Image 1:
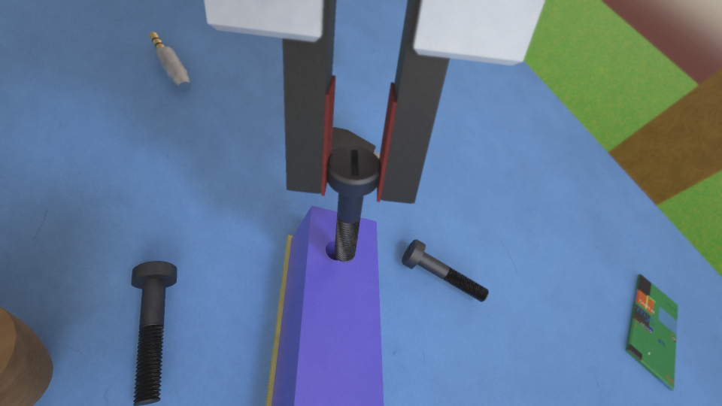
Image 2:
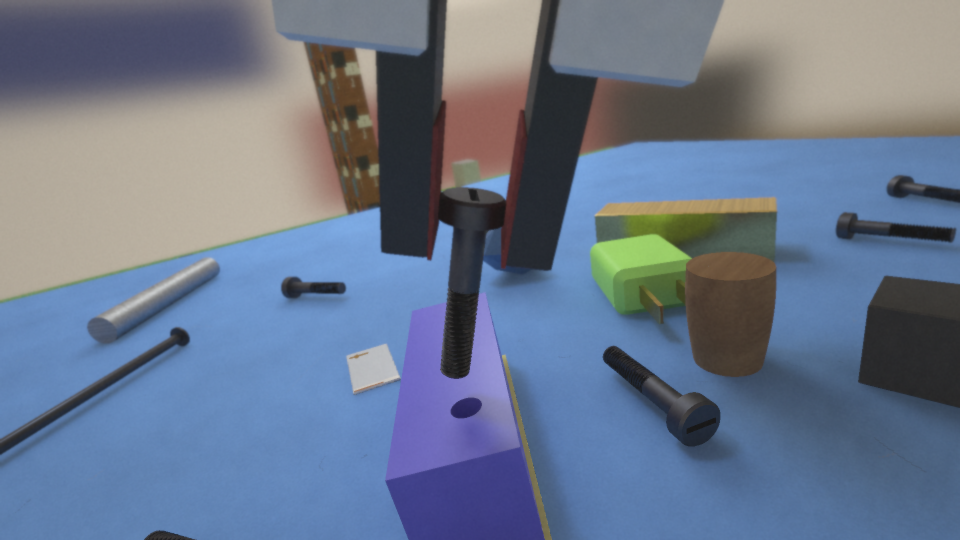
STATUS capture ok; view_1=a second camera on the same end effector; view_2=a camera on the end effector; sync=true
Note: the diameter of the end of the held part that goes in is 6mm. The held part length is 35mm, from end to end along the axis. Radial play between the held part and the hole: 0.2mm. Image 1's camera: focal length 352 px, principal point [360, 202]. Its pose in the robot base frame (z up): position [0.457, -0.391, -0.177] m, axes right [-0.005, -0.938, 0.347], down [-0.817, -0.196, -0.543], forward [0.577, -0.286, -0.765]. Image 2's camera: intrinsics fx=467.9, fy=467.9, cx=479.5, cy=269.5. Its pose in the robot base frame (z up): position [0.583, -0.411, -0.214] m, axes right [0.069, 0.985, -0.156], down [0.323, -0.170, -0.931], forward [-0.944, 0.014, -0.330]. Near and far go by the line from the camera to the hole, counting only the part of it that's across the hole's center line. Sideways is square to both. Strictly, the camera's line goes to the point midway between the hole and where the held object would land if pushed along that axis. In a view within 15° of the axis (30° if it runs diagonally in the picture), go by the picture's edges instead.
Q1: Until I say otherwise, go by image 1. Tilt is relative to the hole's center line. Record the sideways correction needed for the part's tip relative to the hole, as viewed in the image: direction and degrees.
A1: Left, 18.8°

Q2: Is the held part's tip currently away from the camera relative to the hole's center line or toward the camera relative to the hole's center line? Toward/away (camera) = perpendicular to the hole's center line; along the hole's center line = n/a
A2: Toward

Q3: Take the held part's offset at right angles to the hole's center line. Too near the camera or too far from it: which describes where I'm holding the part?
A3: Too near the camera.

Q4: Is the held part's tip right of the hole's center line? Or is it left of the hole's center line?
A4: Right

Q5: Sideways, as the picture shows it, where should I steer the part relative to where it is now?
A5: Further left
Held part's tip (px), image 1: [344, 253]
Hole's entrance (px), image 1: [335, 250]
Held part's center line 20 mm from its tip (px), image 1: [349, 209]
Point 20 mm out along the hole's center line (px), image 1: [363, 218]
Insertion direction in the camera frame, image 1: [-0.42, 0.53, 0.74]
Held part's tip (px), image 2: [454, 370]
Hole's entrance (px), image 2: [466, 407]
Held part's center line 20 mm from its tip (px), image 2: [464, 278]
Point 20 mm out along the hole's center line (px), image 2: [438, 316]
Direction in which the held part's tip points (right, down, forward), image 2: [-0.11, 0.91, 0.39]
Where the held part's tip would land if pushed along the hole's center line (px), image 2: [462, 396]
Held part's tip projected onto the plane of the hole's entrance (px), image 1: [336, 262]
